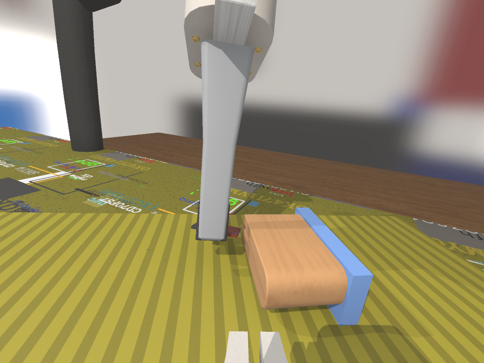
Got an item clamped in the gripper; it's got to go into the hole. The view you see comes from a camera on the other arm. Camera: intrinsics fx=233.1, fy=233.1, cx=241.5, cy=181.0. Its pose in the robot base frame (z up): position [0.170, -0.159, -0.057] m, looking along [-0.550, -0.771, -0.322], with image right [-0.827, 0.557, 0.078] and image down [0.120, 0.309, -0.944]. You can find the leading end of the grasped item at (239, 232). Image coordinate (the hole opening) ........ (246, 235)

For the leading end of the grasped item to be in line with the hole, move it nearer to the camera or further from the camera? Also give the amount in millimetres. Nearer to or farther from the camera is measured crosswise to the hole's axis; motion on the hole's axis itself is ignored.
Can't tell exactly from this view: somewhere between 14.0 mm nearer and 1.0 mm further. A closer look or another angle would help.
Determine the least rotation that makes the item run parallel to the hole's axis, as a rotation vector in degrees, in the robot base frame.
[2, 4, 17]
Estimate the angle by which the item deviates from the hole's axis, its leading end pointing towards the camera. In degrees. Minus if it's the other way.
12
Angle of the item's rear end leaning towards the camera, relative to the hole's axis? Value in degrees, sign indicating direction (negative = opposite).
-12
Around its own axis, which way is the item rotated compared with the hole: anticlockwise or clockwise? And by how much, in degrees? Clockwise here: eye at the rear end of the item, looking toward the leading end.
anticlockwise, 18°
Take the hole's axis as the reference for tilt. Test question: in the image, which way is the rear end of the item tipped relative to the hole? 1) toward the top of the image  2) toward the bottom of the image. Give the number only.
1
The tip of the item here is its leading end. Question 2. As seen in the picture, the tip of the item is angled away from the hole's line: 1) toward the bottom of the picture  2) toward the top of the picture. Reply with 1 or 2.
1
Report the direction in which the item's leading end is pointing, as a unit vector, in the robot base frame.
[-0.74, 0.67, -0.07]
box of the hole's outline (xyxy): [243, 223, 250, 249]
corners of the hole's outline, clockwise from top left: (243, 223), (250, 243), (249, 249), (243, 228)
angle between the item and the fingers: 84°
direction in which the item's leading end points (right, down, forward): [0.98, 0.18, -0.08]
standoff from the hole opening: 4.6 mm
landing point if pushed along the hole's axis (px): (245, 232)
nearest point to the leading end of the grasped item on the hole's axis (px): (240, 235)
